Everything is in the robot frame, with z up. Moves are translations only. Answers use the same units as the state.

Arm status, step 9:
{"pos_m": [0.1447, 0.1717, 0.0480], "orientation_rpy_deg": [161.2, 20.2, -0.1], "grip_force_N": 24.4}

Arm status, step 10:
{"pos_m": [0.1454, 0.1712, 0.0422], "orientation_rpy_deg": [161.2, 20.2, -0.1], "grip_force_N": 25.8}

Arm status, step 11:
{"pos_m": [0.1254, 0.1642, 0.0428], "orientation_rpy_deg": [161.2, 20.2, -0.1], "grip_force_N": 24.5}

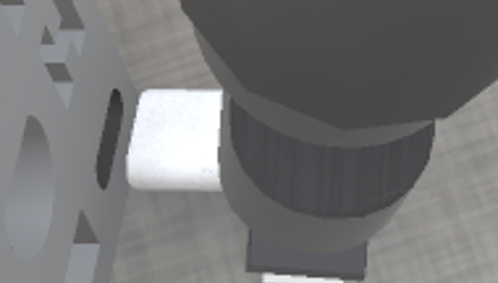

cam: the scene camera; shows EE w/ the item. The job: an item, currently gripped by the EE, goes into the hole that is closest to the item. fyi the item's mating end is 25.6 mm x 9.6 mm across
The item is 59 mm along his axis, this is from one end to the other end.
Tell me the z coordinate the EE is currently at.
0.0428
